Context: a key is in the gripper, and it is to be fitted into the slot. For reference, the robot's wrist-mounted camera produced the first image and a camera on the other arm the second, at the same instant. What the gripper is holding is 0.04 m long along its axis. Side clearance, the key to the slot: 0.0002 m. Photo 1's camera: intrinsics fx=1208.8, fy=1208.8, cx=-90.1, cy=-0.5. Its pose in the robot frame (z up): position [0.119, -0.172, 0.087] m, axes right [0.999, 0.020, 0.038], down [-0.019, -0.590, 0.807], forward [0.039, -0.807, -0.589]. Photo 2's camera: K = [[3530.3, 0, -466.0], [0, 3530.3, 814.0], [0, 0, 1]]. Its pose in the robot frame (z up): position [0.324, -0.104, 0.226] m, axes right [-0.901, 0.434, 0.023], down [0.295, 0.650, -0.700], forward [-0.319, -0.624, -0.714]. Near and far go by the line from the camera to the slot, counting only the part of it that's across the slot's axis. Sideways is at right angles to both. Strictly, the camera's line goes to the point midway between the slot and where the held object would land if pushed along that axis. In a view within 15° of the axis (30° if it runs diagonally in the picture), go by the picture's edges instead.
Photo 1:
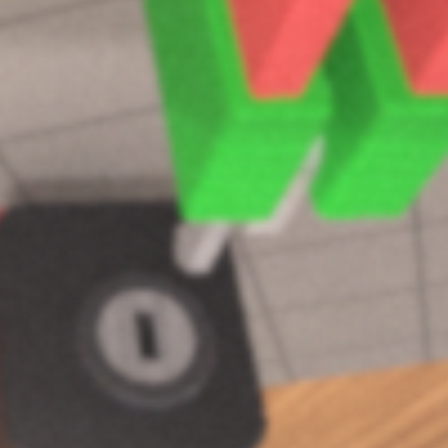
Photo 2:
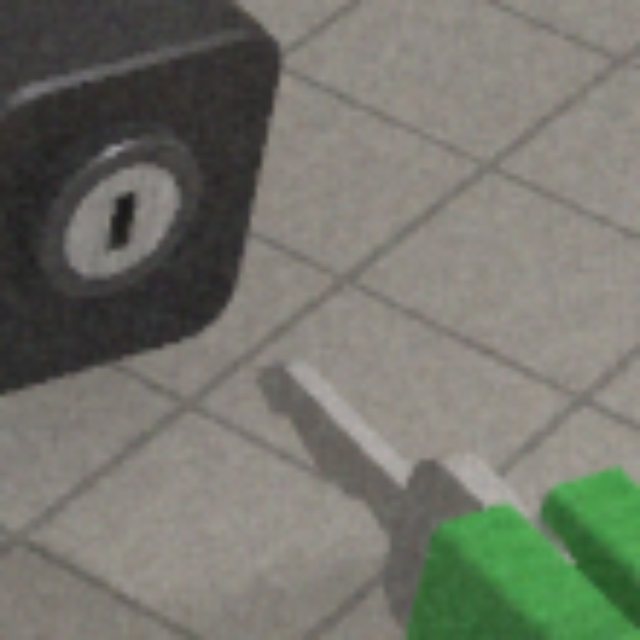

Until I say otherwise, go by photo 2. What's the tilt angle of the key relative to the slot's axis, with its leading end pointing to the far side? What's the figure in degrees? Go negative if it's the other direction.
0
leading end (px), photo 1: [186, 255]
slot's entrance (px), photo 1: [146, 335]
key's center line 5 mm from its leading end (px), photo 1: [196, 236]
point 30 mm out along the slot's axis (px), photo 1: [196, 233]
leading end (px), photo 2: [268, 371]
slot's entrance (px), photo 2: [121, 221]
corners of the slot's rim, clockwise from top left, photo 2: [114, 196], [138, 189], [128, 246], [105, 252]
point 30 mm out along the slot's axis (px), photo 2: [305, 408]
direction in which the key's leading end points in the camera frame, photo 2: [-0.43, -0.65, 0.62]
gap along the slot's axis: 24.4 mm
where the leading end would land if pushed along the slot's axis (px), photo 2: [120, 220]
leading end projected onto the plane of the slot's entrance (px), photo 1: [147, 335]
